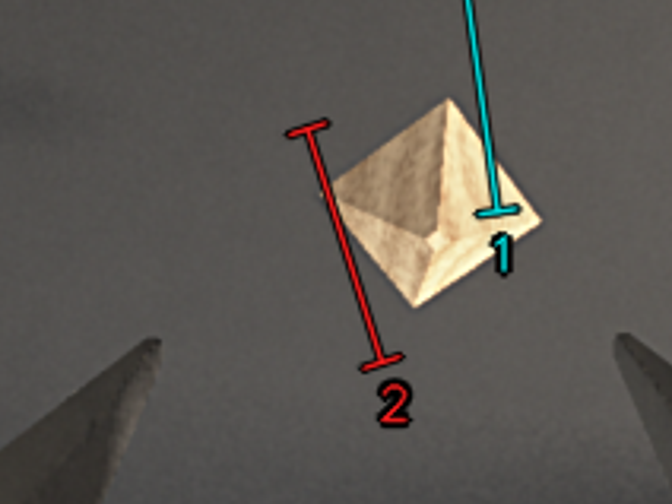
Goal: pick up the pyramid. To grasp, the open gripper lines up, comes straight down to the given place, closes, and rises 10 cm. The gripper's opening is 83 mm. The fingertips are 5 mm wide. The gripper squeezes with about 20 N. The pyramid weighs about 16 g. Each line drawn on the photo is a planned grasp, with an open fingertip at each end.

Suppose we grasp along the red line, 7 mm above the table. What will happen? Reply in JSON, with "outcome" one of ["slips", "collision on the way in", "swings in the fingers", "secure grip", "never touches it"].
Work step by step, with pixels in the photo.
Open fingertips: (307, 129) and (381, 362)
Way in: clear.
Between the pads: nothing. They close 2 mm short of it.
Answer: {"outcome": "never touches it"}
